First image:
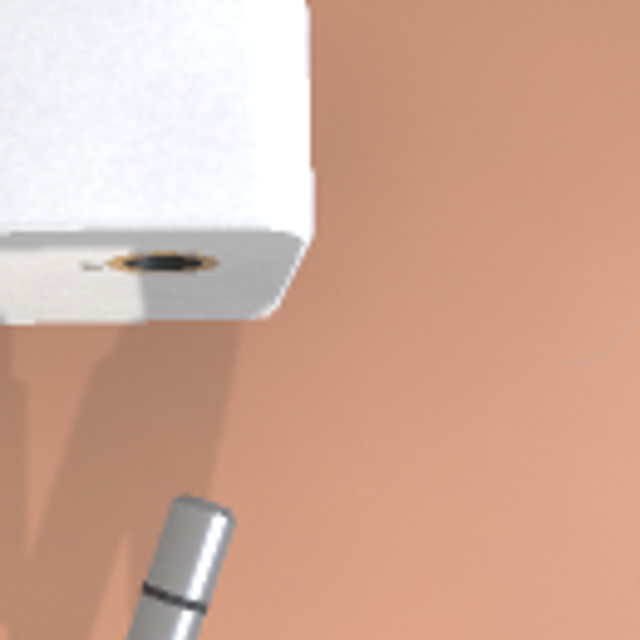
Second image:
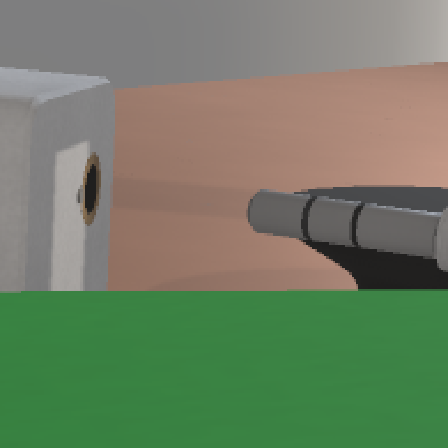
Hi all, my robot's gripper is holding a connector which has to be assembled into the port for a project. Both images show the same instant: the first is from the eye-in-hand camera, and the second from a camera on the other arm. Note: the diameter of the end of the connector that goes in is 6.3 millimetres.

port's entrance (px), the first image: (162, 263)
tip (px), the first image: (207, 501)
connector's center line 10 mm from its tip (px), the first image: (173, 603)
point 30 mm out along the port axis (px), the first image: (165, 586)
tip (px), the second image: (254, 210)
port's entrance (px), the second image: (91, 189)
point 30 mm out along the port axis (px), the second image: (306, 208)
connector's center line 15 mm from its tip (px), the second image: (349, 223)
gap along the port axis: 22.2 mm
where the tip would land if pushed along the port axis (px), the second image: (97, 196)
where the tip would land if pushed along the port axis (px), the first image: (205, 266)
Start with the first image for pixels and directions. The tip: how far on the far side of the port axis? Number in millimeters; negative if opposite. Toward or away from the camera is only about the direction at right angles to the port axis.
1.6
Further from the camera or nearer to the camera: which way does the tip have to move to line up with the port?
nearer
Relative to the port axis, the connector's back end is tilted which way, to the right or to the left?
left
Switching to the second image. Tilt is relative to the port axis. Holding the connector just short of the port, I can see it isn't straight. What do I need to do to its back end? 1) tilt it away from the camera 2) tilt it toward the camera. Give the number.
1
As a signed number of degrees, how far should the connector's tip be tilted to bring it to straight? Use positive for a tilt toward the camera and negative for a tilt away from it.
+19°
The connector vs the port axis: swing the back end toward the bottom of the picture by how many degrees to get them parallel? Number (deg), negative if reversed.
-3
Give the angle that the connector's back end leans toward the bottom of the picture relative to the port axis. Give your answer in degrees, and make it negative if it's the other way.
3
